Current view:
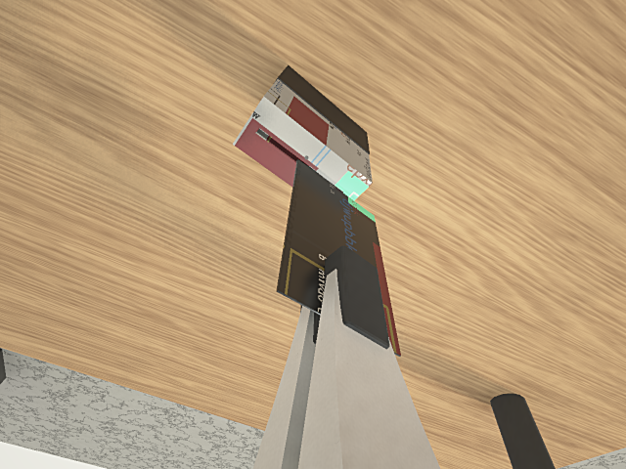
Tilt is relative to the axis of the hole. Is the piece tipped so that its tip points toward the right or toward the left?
Its tip points toward the left.

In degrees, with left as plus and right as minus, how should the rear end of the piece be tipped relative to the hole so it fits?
+3°

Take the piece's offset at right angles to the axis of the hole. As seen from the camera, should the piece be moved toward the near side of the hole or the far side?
near

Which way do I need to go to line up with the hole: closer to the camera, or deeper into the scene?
Closer to the camera.

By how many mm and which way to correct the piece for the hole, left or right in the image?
21.0 mm left

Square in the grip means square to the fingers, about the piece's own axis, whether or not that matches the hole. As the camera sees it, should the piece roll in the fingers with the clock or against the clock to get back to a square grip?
with the clock

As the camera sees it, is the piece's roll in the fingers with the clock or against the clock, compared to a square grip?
against the clock

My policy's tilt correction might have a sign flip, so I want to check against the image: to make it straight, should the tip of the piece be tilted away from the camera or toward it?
The tip should be tilted away from the camera.
